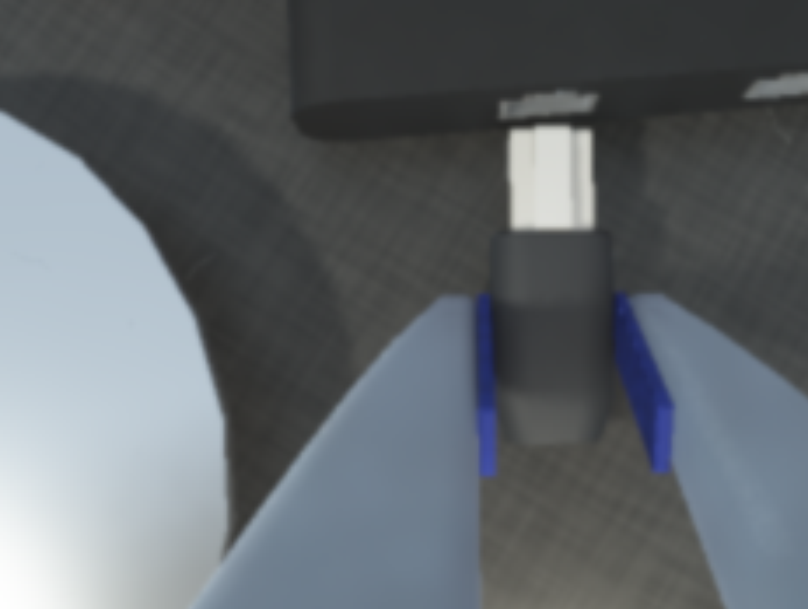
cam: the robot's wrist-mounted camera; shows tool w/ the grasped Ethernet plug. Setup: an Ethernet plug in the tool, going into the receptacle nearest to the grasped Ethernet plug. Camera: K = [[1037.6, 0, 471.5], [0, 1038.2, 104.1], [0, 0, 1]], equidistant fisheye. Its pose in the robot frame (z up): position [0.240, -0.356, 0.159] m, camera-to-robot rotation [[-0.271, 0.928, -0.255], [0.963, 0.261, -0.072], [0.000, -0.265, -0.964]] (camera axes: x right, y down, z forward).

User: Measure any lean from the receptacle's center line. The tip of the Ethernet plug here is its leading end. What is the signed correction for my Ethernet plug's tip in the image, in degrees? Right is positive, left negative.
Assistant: -5°
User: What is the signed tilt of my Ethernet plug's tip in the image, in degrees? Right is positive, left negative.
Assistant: 5°
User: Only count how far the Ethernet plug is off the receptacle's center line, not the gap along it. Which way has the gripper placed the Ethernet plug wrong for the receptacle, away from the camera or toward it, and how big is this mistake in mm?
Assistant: Away from the camera, 3.1 mm.
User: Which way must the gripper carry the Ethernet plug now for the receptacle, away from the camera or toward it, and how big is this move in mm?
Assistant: Toward the camera, 3.1 mm.
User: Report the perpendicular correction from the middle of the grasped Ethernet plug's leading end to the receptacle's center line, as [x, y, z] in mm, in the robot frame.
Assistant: [0.0, -0.1, 3.1]
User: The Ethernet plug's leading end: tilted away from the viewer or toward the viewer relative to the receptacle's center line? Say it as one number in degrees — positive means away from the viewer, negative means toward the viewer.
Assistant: 1
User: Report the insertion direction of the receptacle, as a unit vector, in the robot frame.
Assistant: [-0.94, -0.35, 0.00]
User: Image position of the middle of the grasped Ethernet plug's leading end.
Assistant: (549, 134)
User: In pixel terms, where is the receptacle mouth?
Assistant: (547, 106)
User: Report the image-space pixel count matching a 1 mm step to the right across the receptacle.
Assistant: 6.8
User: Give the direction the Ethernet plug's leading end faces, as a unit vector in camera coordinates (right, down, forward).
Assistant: [0.00, -0.96, 0.27]
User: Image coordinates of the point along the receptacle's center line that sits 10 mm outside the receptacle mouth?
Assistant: (554, 173)
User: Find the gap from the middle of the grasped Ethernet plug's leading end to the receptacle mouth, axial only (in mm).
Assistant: 3.5 mm
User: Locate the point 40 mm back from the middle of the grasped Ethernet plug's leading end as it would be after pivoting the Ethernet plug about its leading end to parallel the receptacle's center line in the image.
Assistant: (575, 406)
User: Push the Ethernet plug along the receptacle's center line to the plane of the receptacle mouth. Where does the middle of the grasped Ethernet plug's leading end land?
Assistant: (546, 112)
